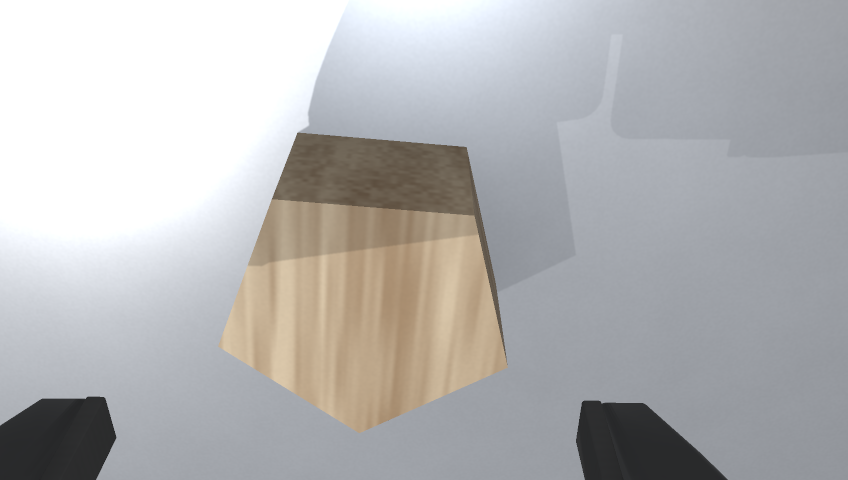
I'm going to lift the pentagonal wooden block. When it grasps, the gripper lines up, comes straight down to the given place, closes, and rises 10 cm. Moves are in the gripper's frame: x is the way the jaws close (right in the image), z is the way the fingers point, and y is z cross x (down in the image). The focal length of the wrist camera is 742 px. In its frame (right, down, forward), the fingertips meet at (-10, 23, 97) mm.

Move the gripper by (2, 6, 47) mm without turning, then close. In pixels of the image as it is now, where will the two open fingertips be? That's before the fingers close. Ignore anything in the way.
(218, 261) and (541, 264)

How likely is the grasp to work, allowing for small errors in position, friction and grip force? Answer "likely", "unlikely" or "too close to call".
likely

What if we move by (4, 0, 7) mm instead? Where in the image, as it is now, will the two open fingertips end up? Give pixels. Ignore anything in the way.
(162, 381) and (601, 384)

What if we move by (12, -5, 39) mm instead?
(258, 230) and (611, 233)

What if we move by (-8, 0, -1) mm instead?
(49, 421) and (519, 425)

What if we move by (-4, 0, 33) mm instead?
(157, 275) and (517, 278)

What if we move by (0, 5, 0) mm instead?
(120, 445) and (573, 448)
